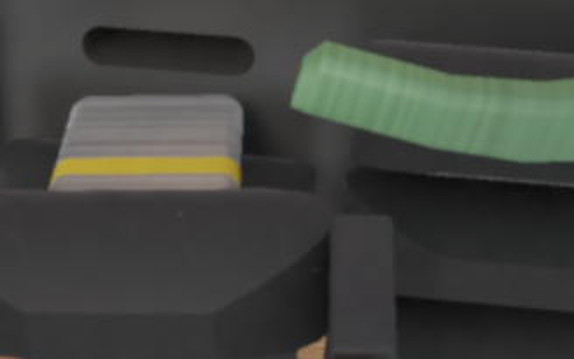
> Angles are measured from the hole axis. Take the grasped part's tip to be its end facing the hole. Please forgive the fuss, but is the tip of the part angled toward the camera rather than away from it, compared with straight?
Yes
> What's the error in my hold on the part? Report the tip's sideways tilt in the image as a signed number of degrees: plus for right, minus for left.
-4°
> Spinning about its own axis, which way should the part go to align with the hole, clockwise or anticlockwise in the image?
It should go clockwise.
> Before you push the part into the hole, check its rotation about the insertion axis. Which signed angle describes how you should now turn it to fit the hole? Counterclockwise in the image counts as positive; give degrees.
-4°
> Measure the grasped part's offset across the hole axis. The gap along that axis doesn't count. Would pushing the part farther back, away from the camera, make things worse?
Yes
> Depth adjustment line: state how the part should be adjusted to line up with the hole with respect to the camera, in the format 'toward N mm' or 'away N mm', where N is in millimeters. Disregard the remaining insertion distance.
toward 4.6 mm
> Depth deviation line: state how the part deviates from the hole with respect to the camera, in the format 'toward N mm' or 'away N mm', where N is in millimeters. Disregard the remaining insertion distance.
away 4.6 mm
